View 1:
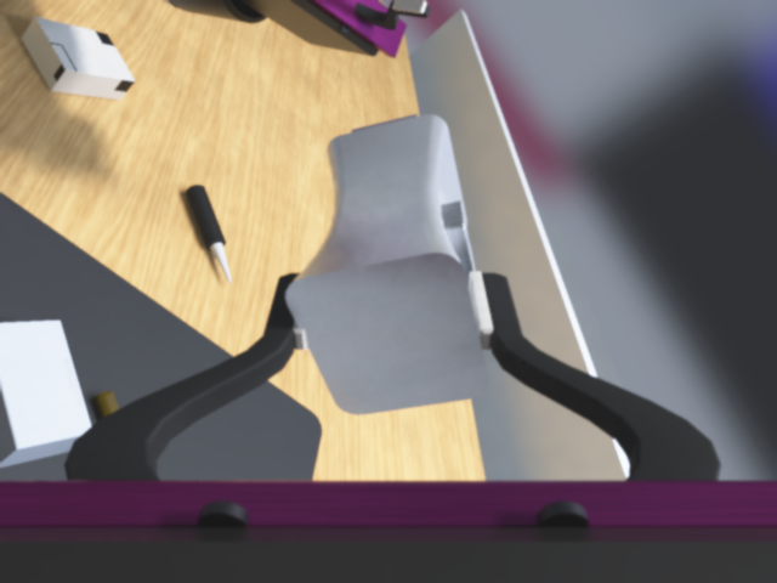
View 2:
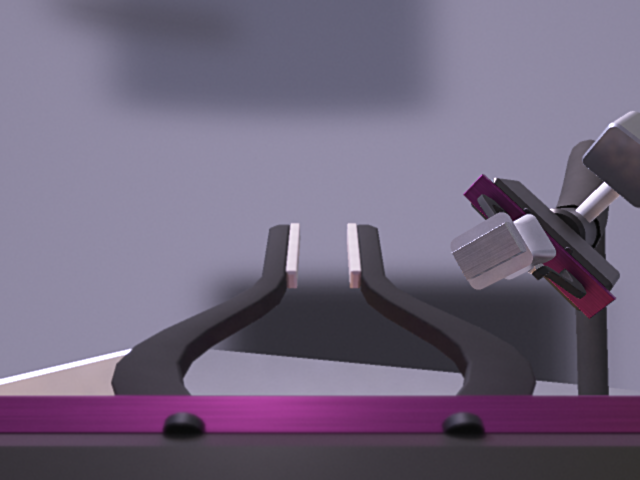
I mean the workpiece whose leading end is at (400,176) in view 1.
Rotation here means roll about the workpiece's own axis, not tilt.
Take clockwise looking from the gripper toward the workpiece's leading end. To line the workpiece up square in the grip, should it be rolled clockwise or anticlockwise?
Clockwise
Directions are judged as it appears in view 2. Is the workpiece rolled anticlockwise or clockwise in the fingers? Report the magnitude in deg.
15 degrees clockwise
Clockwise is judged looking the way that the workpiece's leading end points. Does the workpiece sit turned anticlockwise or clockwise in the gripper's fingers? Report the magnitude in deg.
15 degrees anticlockwise
